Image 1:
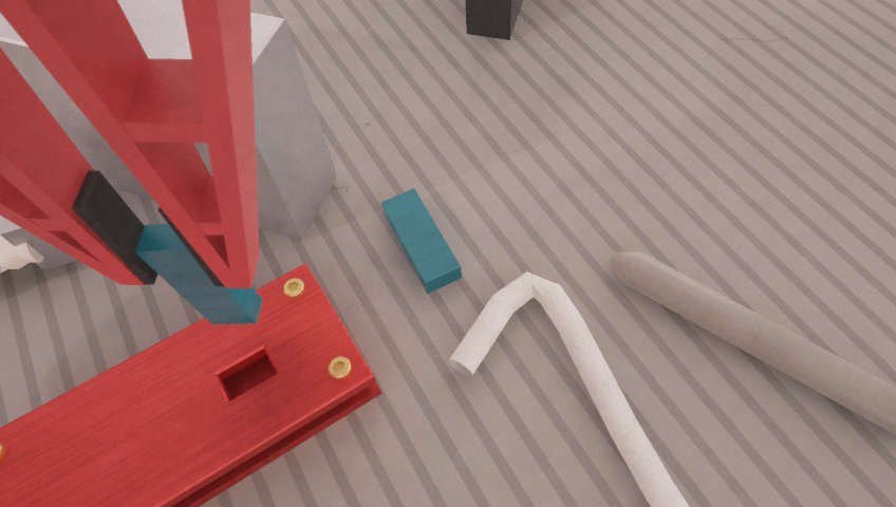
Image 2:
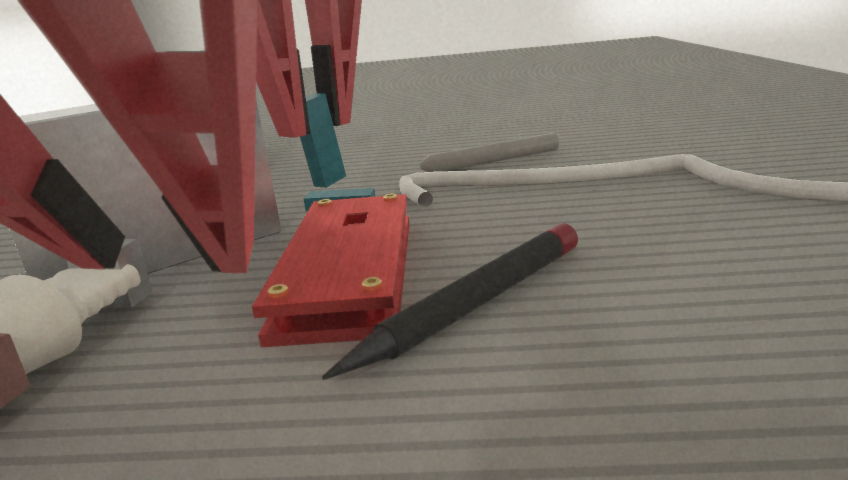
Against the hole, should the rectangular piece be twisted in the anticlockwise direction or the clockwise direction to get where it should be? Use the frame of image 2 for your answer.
anticlockwise
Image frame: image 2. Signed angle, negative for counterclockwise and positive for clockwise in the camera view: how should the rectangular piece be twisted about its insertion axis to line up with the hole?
-35.2°
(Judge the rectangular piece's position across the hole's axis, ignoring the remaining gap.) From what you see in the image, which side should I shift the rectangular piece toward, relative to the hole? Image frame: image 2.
The right
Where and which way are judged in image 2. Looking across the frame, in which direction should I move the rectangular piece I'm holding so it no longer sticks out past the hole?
To the right.
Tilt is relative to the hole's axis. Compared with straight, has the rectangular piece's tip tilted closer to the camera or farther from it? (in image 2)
Farther from the camera.
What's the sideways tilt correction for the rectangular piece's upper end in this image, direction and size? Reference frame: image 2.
Right, 5.9°
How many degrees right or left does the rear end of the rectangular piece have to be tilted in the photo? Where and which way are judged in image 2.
5.9° right.
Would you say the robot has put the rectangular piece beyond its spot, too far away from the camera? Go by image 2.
Yes
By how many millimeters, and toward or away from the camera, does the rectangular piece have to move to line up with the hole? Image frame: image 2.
7 mm toward the camera.
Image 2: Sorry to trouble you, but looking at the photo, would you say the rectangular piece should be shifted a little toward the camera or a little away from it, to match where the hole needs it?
toward
